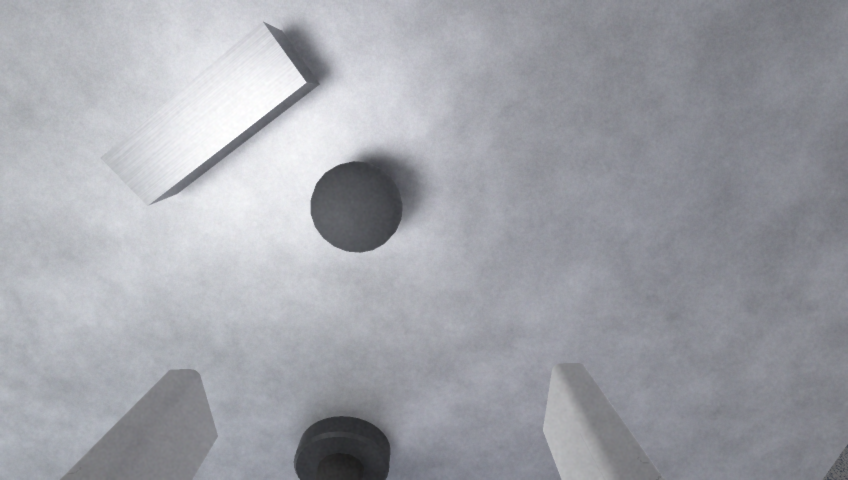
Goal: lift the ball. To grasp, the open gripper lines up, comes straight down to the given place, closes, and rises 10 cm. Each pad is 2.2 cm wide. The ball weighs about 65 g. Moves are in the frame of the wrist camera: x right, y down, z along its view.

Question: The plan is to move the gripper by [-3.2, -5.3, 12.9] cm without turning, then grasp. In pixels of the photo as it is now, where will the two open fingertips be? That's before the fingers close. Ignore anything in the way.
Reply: [285, 216] and [419, 214]

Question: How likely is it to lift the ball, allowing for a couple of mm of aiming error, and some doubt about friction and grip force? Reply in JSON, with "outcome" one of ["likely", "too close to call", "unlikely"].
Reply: {"outcome": "unlikely"}

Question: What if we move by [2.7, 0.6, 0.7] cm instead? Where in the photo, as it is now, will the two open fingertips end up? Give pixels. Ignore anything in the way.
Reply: [332, 417] and [644, 412]
